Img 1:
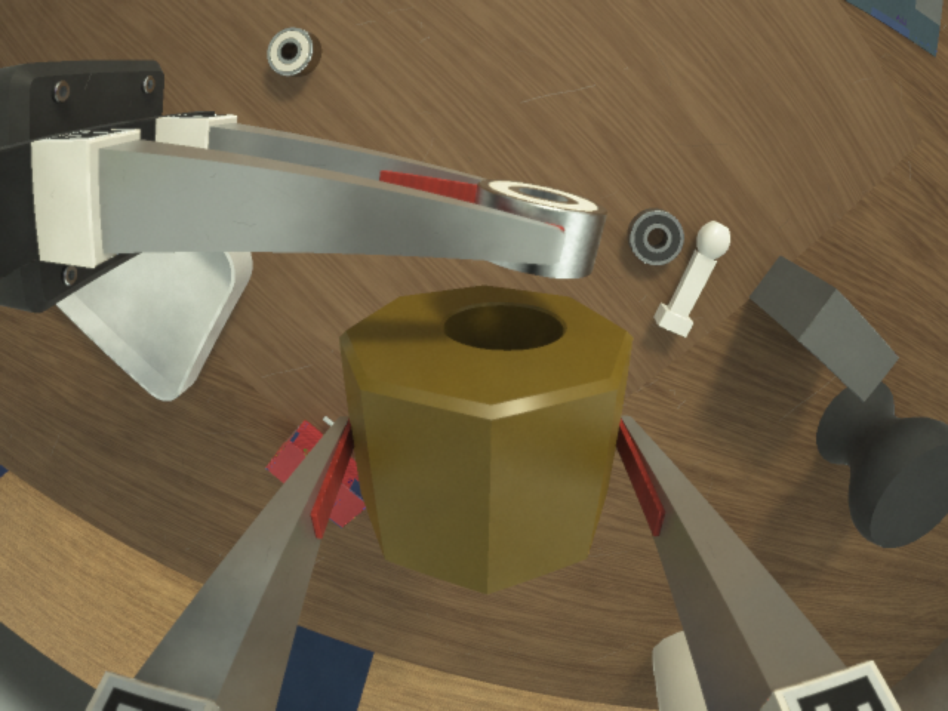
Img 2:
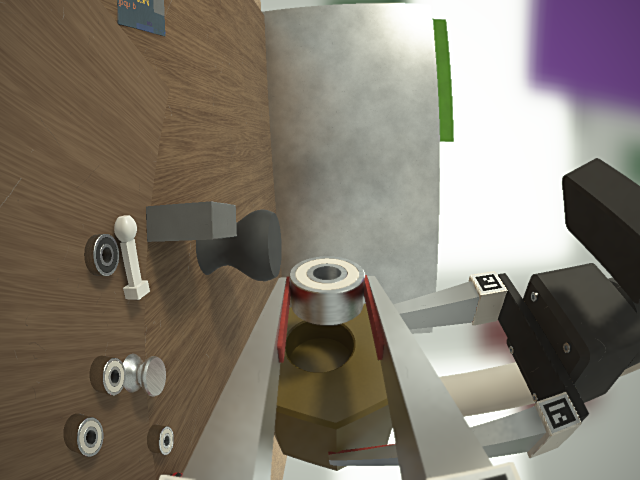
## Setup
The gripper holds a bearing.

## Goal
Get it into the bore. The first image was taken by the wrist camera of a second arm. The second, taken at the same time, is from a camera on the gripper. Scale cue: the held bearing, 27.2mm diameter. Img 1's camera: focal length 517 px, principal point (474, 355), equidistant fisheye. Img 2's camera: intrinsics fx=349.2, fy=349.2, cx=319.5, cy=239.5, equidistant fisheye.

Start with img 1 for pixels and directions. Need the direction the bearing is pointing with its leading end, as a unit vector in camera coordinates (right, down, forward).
[-0.17, 0.87, 0.46]

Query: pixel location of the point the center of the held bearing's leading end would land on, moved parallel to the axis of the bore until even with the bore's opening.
(527, 330)

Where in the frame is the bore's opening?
(503, 323)

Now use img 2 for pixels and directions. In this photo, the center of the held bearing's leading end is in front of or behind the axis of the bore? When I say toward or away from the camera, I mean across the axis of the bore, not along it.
Behind

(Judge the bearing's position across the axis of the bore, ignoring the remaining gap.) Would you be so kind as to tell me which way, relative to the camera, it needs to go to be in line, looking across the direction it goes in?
Toward the camera

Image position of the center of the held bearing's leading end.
(327, 303)

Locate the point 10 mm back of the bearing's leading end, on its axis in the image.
(327, 280)

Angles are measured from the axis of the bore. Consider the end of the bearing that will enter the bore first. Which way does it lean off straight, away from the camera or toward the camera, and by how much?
Toward the camera, 9.9°

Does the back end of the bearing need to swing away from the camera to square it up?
No

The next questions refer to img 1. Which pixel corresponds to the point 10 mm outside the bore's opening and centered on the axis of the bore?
(504, 282)

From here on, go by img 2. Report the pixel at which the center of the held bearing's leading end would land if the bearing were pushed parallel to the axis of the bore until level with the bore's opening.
(328, 333)

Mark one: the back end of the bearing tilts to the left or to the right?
right

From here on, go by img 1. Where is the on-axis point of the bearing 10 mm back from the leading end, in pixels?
(540, 209)

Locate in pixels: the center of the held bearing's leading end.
(530, 254)

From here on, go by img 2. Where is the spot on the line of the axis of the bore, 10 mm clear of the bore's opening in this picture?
(318, 327)

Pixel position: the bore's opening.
(319, 343)

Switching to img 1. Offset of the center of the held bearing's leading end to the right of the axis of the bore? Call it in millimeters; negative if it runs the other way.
5.4

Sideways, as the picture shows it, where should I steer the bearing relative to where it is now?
Further left
